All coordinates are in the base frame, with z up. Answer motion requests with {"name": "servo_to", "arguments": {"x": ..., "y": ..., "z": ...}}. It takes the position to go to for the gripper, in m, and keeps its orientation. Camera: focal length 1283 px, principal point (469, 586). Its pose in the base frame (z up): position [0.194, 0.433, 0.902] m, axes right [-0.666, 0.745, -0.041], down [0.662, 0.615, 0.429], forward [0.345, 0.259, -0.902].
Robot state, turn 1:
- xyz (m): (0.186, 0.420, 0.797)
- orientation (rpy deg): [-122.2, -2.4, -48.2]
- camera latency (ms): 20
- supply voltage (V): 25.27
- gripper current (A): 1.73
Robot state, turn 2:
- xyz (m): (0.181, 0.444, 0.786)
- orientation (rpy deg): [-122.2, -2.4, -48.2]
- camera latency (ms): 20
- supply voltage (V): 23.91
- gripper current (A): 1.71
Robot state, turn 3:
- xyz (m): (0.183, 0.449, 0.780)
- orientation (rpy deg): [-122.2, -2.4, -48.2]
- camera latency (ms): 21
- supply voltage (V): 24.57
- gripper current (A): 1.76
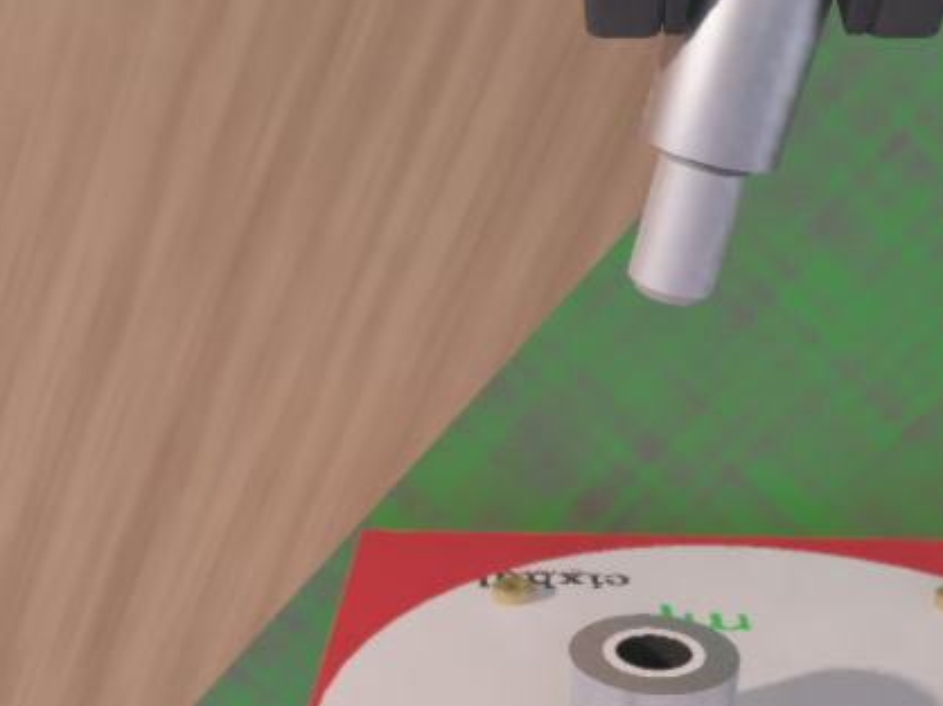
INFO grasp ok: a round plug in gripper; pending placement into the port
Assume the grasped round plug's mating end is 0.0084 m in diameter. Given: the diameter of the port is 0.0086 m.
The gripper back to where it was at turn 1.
{"name": "servo_to", "arguments": {"x": 0.186, "y": 0.420, "z": 0.797}}

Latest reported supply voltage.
24.57 V

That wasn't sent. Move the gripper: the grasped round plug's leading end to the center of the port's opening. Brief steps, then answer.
Now at (0.183, 0.449, 0.780)
Move by (0.029, 0.027, 0.000)
x: 0.183 + 0.029 = 0.212
y: 0.449 + 0.027 = 0.476
z: 0.780 + 0.000 = 0.780
So: {"name": "servo_to", "arguments": {"x": 0.212, "y": 0.476, "z": 0.780}}

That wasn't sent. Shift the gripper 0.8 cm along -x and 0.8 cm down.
{"name": "servo_to", "arguments": {"x": 0.175, "y": 0.449, "z": 0.772}}
